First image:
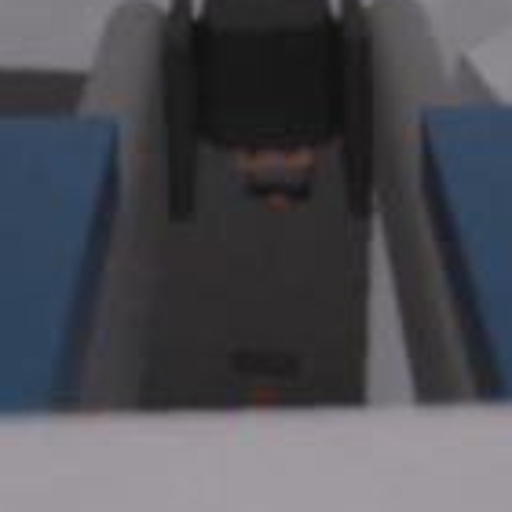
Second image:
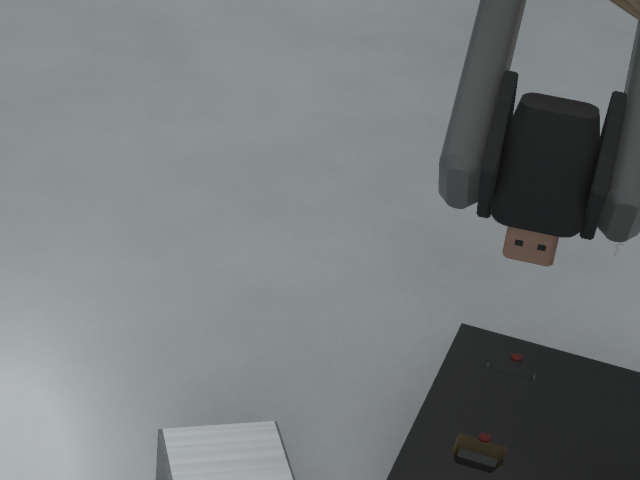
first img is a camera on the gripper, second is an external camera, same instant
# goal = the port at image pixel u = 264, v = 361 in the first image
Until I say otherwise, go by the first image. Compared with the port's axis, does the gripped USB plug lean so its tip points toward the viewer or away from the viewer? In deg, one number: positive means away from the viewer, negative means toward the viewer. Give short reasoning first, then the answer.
If it were straight, the gripped USB plug would be seen about 32° from end-on
It's seen about 32° from end-on
Its rear end leans 32 - 32 = 0°
Final answer: 0
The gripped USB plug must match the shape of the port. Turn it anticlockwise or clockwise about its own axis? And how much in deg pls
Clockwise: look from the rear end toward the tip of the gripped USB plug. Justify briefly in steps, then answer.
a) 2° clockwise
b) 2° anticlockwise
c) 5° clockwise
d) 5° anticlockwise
Across its tip, its midline runs from x=231, y=161 to x=308, y=159
Matched to the port, that would run from x=231, y=158 to x=308, y=162
So it's rolled about 5° anticlockwise
Final answer: c
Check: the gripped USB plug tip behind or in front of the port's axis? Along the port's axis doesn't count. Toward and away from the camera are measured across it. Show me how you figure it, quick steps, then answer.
The first image: tip at x=270, y=160, port at x=264, y=361
The second image: tip at x=527, y=259, port at x=511, y=371
Let g be the gap along the axis, d the offset away from the first image's camera, and s the offset to the right in the first image
s ≈ 1.3 mm
In the first image it looks 20.5 mm out along the axis: 0.44 g + 0.9 d - 0.01 s = 20.5
In the second image it looks 18.1 mm out along the axis: 0.82 g - 0.57 d = 18.1
Solving: g = 28.3 mm, d = 9.0 mm
Final answer: Behind
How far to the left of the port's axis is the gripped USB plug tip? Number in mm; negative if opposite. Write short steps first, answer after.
Tip at x=270, y=160, port at x=264, y=361
Gap along the axis ≈ 28.3 mm
Pushed straight in, it lands at x=273, y=289
Its miss has a component of 10.9 px to the right
Scale that way ≈ 8.58 px/mm
Offset = 10.9 / 8.58 = 1.3 mm
Final answer: -1.3
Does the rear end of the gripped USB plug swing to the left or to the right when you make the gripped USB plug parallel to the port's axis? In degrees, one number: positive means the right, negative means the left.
0
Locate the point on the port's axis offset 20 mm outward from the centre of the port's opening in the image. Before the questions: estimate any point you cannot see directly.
x=261, y=276
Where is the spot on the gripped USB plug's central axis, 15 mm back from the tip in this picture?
x=267, y=78
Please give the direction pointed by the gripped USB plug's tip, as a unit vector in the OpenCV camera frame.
[0.02, 0.66, 0.75]
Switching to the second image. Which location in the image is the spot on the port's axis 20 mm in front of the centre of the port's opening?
x=531, y=276
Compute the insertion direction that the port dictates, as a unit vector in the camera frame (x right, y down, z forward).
[-0.10, 0.86, 0.50]
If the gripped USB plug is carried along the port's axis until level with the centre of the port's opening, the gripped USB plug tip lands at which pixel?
x=497, y=398
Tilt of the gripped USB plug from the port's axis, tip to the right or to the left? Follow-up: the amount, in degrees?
0°
